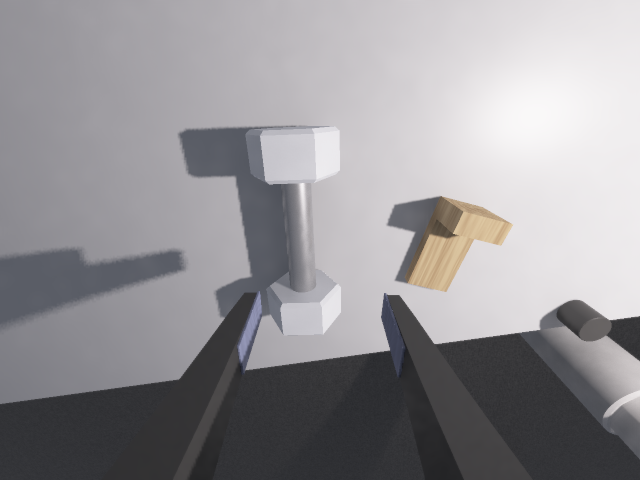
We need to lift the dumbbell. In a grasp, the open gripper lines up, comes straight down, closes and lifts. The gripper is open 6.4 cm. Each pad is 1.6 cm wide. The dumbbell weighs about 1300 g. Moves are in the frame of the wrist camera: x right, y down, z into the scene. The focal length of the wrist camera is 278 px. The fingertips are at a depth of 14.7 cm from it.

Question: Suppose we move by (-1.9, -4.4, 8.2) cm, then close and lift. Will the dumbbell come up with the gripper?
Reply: No
